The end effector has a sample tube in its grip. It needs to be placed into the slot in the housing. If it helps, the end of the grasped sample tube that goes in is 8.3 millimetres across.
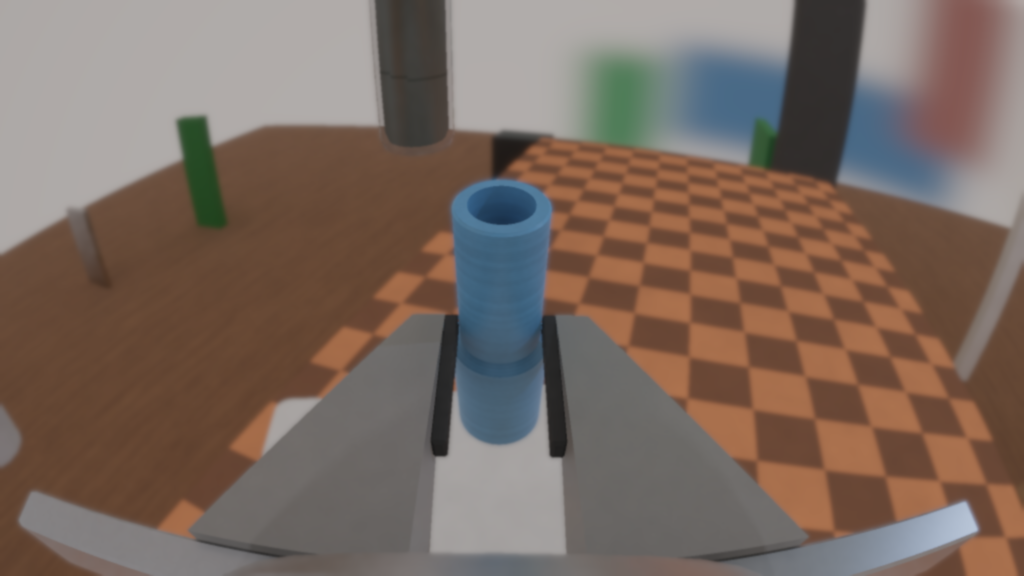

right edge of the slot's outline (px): [536, 203]
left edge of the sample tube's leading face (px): [384, 144]
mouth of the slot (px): [501, 204]
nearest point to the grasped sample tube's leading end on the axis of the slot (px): [503, 111]
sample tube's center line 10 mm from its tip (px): [412, 55]

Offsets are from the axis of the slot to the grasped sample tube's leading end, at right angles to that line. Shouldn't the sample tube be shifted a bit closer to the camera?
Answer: No

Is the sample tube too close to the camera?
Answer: Yes.
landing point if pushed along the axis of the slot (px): [427, 242]
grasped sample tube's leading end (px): [417, 143]
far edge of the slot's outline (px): [499, 185]

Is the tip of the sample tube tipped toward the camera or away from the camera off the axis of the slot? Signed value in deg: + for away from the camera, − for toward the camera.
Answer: -6

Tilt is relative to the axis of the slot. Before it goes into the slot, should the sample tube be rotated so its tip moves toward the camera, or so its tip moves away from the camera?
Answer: It should be rotated so its tip moves away from the camera.
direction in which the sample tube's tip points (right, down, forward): [-0.02, 0.79, 0.62]
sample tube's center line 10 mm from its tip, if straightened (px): [411, 57]
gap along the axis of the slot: 14 mm
